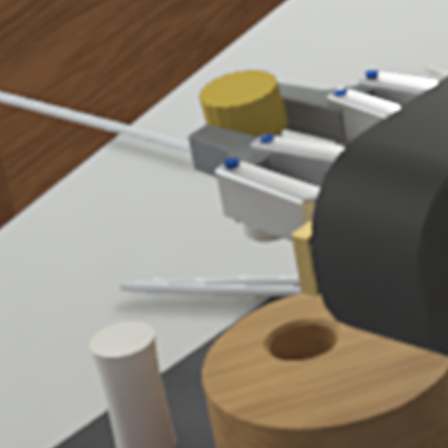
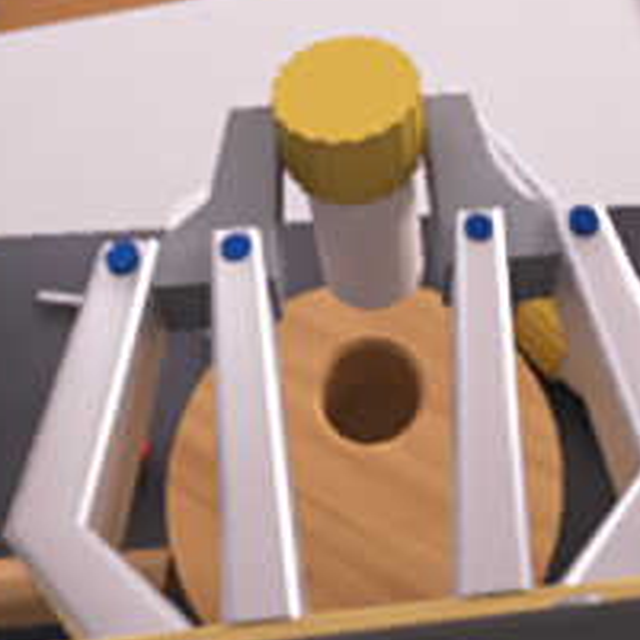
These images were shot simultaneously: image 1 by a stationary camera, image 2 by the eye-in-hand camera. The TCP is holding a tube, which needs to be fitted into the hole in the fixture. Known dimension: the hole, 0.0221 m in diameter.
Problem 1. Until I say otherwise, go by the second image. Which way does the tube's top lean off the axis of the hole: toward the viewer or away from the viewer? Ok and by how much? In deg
Away, 1 deg
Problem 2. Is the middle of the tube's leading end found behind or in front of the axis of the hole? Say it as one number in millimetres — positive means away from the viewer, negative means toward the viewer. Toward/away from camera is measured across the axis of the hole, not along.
5.5
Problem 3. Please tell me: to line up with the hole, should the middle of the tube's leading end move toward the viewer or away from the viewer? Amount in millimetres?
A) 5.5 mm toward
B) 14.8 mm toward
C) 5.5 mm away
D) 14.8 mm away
A
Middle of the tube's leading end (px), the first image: (274, 227)
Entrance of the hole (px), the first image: (302, 339)
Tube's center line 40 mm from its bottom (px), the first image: (245, 116)
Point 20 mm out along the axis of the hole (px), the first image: (293, 286)
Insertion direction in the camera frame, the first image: [0.06, 0.88, 0.47]
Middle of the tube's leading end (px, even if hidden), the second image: (373, 268)
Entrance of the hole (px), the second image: (370, 390)
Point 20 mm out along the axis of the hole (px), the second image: (368, 345)
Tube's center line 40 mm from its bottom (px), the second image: (351, 128)
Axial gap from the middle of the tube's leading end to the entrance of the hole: 39.3 mm
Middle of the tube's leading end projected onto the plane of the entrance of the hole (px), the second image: (377, 365)
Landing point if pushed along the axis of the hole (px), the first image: (293, 332)
